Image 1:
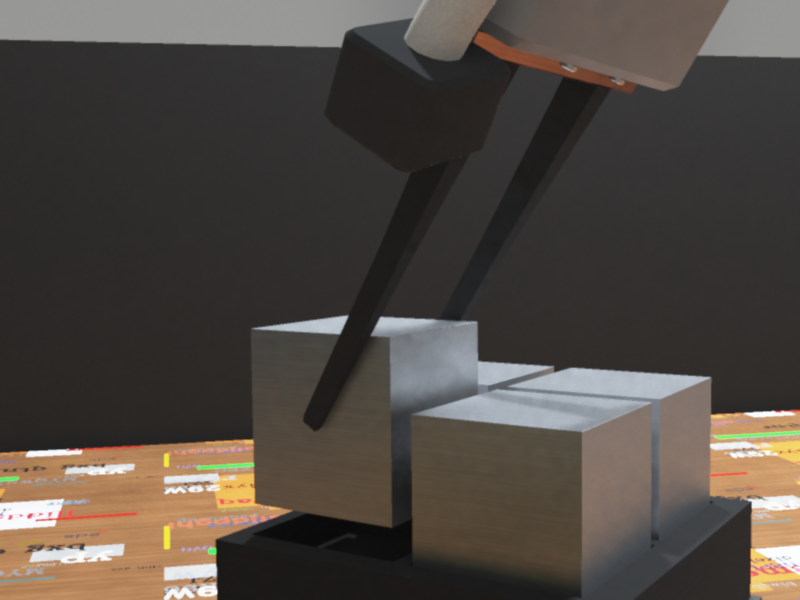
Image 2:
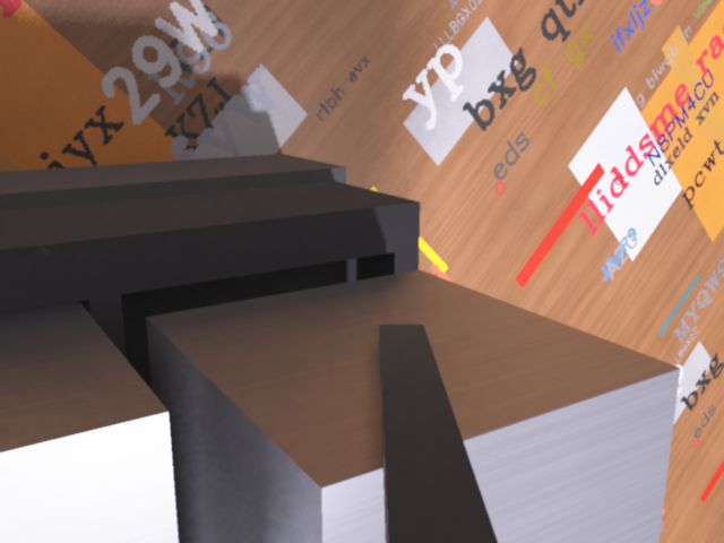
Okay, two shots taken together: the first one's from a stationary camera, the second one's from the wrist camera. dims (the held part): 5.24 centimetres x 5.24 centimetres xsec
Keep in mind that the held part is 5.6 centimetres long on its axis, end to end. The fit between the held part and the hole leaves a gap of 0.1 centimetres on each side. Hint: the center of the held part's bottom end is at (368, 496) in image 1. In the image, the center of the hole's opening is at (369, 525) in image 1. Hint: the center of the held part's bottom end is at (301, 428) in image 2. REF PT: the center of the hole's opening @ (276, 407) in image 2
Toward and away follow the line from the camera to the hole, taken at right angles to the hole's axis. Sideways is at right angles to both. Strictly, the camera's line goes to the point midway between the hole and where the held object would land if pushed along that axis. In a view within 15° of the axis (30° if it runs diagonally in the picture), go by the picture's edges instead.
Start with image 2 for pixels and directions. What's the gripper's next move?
It's lined up and straight, so push it straight in.
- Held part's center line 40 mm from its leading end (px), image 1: (367, 374)
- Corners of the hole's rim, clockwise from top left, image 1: (250, 534), (349, 496), (482, 517), (393, 561)
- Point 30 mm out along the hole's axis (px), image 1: (368, 435)
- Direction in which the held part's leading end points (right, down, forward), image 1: [0.01, 1.00, 0.08]
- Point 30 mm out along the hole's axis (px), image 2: (358, 478)
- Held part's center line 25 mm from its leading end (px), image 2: (375, 493)
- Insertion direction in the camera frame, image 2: [-0.53, -0.23, 0.82]
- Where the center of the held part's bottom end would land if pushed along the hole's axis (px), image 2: (278, 408)
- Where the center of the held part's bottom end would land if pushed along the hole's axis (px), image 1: (369, 525)
